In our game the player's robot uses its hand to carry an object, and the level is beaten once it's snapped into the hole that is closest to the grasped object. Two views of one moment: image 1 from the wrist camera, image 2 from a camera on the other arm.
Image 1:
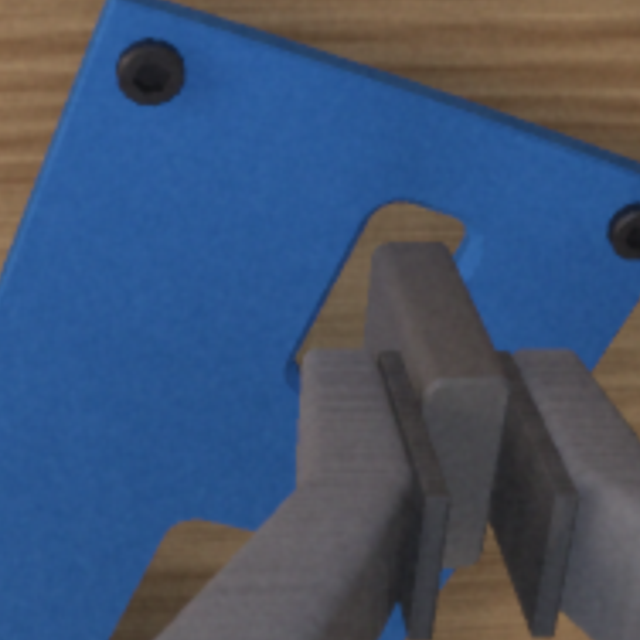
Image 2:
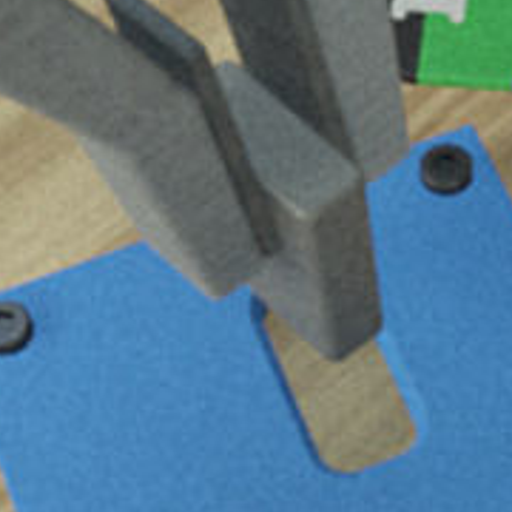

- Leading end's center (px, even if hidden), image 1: (400, 333)
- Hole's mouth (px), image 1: (382, 310)
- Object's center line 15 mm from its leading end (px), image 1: (436, 429)
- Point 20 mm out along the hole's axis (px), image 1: (416, 444)
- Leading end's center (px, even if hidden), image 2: (298, 290)
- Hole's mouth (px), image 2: (337, 365)
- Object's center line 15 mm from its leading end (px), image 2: (277, 189)
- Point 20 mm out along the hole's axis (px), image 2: (319, 258)
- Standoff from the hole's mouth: 10 mm
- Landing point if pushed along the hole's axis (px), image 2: (307, 339)
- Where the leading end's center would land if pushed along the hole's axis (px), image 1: (384, 273)

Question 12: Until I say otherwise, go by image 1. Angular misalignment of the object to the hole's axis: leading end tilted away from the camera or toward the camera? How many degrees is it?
Away, 4 degrees

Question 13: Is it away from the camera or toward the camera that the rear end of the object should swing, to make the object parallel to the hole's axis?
Away

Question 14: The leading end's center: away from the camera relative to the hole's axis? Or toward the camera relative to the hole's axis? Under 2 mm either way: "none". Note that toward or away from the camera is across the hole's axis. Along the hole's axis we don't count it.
Toward

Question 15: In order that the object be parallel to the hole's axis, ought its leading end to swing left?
No

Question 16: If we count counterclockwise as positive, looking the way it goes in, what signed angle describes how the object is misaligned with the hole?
20°

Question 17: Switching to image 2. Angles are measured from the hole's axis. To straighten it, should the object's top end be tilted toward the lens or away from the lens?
Toward the lens, 5 degrees.

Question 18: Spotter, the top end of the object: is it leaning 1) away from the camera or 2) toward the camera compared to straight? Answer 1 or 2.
1
